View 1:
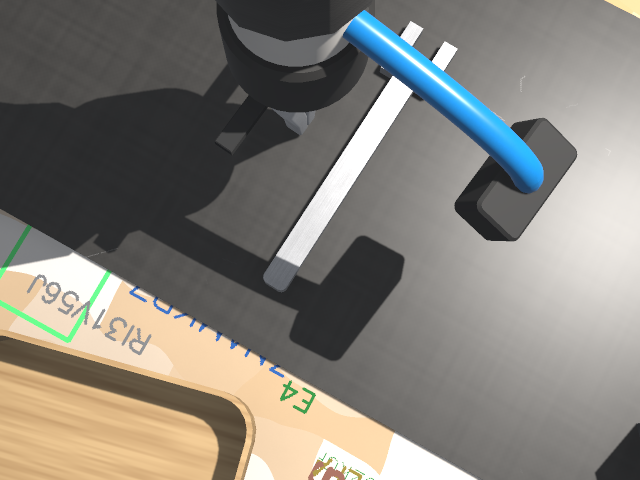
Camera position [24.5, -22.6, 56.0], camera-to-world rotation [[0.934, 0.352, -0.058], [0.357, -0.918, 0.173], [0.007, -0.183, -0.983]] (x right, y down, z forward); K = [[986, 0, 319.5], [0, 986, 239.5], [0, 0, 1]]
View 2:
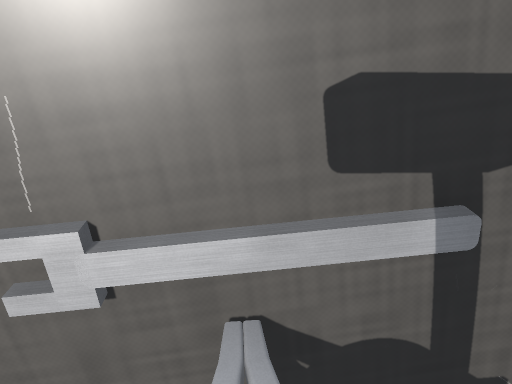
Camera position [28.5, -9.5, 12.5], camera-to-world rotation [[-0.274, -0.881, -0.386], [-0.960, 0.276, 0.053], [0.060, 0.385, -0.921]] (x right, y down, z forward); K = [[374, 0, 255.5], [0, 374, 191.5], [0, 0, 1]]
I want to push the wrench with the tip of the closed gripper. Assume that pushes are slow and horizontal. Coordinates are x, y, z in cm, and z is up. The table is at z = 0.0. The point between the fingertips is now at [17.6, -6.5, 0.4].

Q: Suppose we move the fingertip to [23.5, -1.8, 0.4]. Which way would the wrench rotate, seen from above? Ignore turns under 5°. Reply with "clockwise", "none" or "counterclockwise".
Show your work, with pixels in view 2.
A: The push goes from [243, 331] to [70, 243].
In view 2, it goes mostly left.
The center of mass is at [218, 252].
The push's line passes below the center of mass.
Pushing left, below the center of mass, turns it clockwise.
Answer: clockwise

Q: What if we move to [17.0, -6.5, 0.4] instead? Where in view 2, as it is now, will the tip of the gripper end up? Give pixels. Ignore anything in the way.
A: [246, 342]
